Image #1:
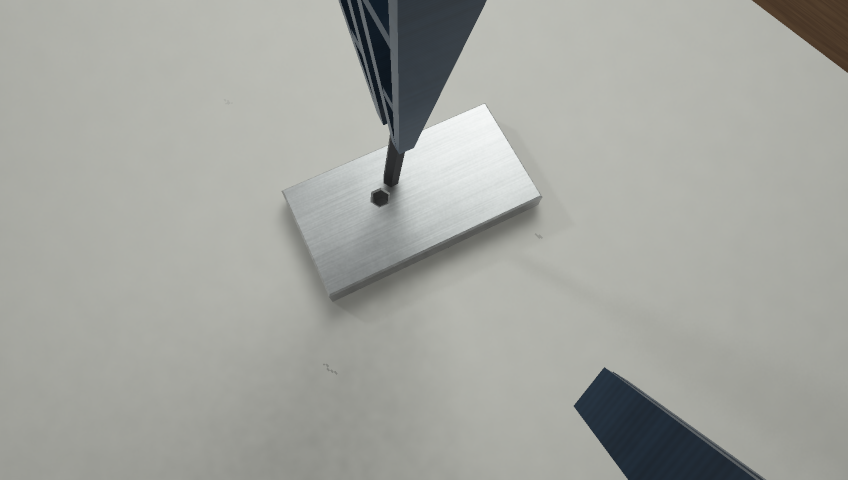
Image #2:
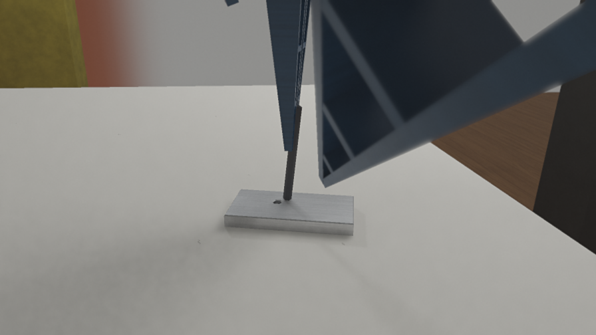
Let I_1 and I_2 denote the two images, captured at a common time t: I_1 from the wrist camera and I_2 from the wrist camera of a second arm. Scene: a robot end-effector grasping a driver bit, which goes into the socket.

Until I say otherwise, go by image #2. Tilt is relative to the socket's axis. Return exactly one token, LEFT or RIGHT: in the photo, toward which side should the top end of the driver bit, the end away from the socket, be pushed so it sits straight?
LEFT
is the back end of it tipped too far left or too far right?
right
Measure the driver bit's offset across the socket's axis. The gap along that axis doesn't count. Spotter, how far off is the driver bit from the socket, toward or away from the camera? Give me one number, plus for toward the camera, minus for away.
-3.1 mm
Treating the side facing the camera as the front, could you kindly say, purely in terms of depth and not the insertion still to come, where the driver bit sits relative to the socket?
Behind it
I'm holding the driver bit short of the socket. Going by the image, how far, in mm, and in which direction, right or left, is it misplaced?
6.4 mm, right
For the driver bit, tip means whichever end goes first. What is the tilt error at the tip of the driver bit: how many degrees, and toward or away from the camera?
5° away from the camera
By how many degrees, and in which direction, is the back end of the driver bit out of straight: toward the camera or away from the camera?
5°, toward the camera
